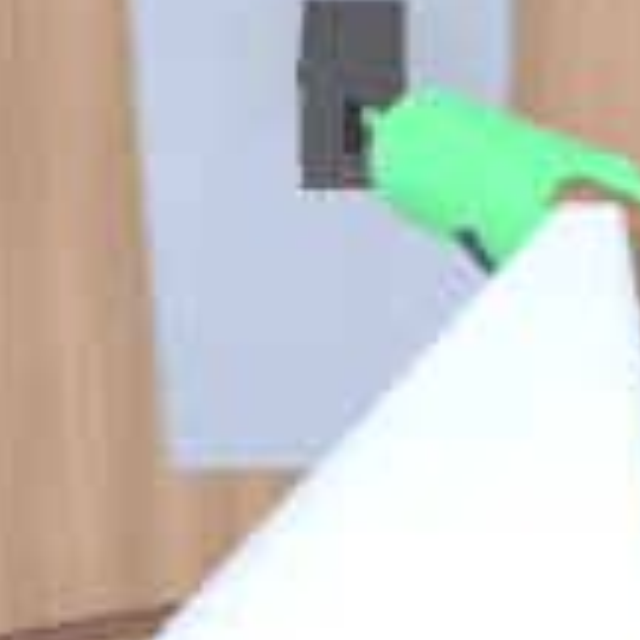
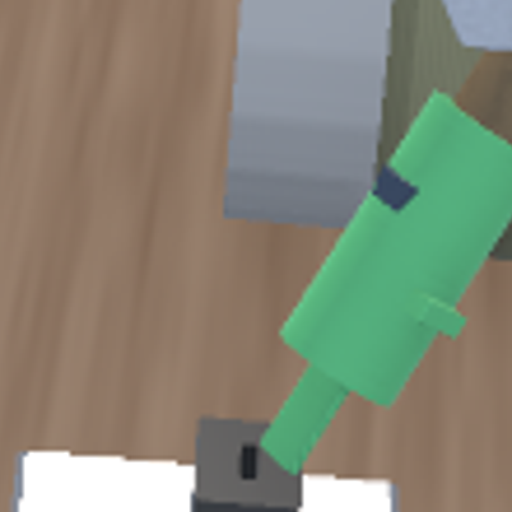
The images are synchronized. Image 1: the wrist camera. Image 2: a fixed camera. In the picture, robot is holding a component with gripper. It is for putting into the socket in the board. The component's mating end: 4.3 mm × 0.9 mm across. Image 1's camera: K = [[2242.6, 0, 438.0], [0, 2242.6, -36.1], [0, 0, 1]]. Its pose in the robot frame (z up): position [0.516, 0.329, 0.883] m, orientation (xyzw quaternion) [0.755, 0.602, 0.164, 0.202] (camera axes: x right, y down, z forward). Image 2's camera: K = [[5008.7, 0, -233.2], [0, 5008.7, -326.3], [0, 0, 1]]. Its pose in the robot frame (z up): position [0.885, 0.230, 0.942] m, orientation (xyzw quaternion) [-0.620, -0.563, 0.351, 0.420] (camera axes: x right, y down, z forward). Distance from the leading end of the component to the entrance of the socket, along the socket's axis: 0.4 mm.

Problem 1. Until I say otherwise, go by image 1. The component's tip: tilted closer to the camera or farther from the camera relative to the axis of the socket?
farther
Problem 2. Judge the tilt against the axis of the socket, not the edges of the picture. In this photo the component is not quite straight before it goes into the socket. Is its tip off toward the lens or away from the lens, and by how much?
Away from the lens, 22.3°
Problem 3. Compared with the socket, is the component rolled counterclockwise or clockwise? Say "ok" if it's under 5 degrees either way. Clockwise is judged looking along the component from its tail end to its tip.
counterclockwise
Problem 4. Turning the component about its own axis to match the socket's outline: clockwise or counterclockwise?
clockwise
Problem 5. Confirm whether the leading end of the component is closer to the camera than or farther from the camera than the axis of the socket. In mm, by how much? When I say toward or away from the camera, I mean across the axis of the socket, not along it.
0 mm
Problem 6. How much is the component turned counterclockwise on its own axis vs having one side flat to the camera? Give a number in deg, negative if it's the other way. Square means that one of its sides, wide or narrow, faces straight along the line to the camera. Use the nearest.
-25.5
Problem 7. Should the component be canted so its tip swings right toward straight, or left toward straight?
Right
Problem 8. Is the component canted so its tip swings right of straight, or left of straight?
Left
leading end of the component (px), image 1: (380, 132)
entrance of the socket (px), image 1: (352, 126)
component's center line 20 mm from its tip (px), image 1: (528, 200)
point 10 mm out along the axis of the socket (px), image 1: (348, 214)
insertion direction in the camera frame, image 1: [-0.01, -0.50, 0.86]
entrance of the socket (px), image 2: (249, 462)
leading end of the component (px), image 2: (277, 460)
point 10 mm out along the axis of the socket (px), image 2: (260, 336)
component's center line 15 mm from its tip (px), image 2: (394, 277)
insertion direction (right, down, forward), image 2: [-0.04, 0.92, 0.40]
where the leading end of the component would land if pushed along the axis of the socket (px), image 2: (276, 465)
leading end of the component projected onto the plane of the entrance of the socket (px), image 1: (380, 128)
